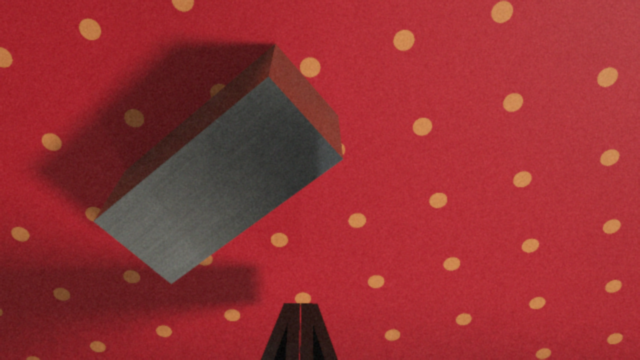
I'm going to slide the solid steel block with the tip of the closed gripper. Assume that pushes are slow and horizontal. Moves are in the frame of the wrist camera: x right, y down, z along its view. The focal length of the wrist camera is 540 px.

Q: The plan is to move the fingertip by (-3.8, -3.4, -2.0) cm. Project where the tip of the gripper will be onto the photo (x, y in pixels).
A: (106, 178)

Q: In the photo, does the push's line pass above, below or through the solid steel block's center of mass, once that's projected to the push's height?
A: Below it

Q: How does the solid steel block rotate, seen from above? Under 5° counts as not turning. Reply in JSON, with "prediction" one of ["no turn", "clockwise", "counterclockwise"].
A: {"prediction": "clockwise"}
